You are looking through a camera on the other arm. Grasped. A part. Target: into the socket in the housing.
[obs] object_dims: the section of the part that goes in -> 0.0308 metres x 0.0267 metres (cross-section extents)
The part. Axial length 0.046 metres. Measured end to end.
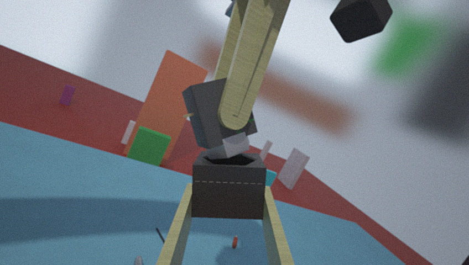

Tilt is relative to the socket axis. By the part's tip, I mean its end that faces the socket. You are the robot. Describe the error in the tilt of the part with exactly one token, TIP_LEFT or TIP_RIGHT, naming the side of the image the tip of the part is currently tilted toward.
TIP_RIGHT
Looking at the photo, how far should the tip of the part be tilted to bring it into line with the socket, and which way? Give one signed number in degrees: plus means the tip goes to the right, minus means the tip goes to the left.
-18°
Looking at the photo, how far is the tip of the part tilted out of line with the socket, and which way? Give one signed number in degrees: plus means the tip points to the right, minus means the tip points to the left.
18°
